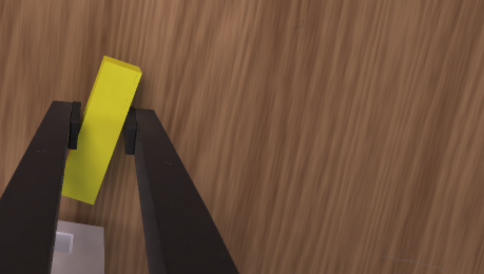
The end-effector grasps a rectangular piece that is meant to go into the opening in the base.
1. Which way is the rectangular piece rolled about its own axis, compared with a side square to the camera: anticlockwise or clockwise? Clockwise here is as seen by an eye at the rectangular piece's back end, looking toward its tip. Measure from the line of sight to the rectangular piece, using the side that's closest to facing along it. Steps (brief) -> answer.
Across its tip, its midline runs from (58, 187) to (93, 198)
Square to the camera, that would run from (58, 185) to (93, 199)
So it's rolled about 8° anticlockwise
Final answer: anticlockwise

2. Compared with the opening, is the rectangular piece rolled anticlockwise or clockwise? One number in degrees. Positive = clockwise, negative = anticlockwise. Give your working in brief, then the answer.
Across its tip, its midline runs from (58, 187) to (93, 198)
Matched to the opening, that would run from (58, 187) to (93, 198)
So it's rolled about 0°
Final answer: 0

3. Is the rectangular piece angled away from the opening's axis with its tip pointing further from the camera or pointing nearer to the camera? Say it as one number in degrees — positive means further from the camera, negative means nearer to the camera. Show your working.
If it were straight, the rectangular piece would be seen about 60° from end-on
It's seen about 65° from end-on
Its back end leans 65 - 60 = 5° further from the camera, so its tip points nearer to the camera
Final answer: -5

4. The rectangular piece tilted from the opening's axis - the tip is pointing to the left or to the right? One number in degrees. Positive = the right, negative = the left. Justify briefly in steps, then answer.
Tip at (75, 192)
30 mm back along its center line: (111, 95)
If it were straight, that would be at (92, 93)
The difference has a component of 18.9 px to the right
At about 3.64 px/mm, that's 18.9 / 3.64 = 5.2 mm
Its back end leans asin(5.2 / 30) = 10° that way, so its tip points to the left
Final answer: -10

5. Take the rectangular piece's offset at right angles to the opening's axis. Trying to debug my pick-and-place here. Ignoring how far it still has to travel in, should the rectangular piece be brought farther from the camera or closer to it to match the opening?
Closer

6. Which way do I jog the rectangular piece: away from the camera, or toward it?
toward

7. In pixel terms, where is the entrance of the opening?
(51, 240)

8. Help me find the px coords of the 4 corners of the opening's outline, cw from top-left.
(34, 229), (71, 234), (70, 252), (30, 246)

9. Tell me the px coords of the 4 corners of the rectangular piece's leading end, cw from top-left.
(59, 181), (93, 192), (93, 205), (57, 193)

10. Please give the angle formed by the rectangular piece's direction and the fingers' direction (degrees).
95°

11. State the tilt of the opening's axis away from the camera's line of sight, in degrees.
55°

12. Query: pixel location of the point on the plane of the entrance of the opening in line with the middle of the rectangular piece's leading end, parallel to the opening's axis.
(69, 229)

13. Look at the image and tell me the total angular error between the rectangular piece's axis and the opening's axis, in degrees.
11°
